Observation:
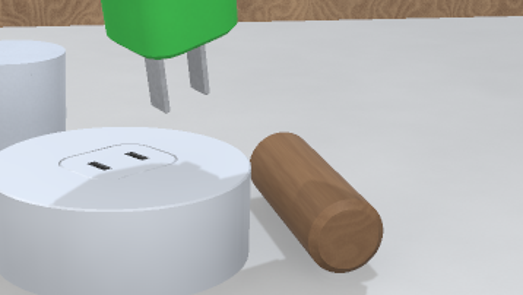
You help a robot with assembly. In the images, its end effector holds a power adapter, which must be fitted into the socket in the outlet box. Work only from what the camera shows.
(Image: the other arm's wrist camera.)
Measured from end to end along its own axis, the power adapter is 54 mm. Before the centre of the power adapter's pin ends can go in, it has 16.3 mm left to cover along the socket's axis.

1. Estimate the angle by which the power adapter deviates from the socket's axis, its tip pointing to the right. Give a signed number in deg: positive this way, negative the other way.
+7
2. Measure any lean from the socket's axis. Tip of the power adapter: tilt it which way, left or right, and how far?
7° to the left
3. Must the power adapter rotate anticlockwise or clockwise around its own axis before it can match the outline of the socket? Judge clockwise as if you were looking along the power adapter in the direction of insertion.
anticlockwise
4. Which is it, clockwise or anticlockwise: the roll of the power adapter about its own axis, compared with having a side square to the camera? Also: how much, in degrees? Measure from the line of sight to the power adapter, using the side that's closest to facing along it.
33 degrees anticlockwise
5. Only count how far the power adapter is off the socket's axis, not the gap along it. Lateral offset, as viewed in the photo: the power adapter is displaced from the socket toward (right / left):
Right
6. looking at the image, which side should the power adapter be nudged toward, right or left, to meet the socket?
left
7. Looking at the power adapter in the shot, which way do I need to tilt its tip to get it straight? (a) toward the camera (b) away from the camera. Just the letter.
a
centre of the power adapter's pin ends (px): (180, 100)
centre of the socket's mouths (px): (118, 160)
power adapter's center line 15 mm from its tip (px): (173, 44)
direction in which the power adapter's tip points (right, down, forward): [0.10, 0.72, 0.68]
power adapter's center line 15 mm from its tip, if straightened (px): (180, 40)
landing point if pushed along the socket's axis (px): (181, 162)
